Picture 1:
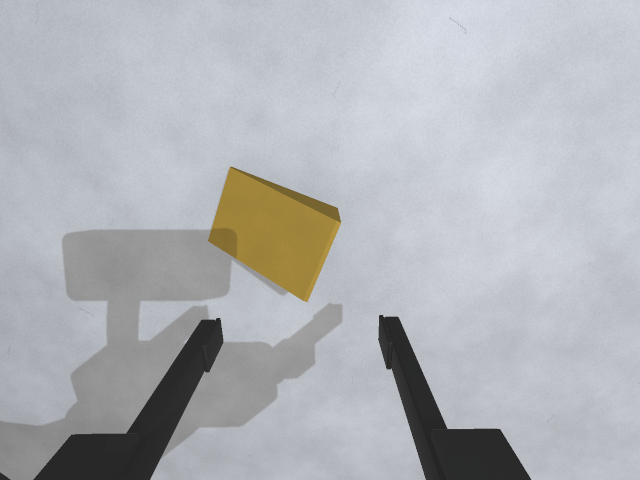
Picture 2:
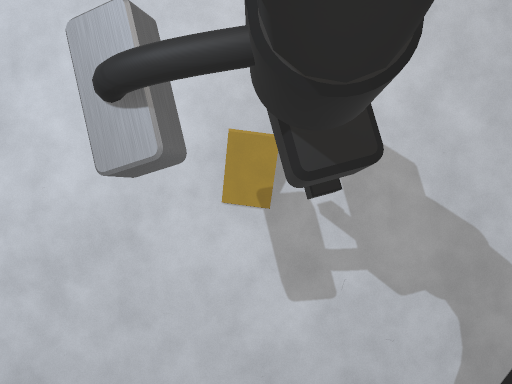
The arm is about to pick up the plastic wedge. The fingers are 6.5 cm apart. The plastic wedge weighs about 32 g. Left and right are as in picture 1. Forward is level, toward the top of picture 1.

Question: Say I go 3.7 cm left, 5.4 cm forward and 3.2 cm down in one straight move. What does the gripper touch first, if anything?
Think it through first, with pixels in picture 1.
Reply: Path of the gripper's tip: [300, 328] to [220, 186]
Height above the table: 4.1 cm to 0.9 cm
After 3.7 cm, a finger hits the plastic wedge at [332, 241].
Answer: The plastic wedge
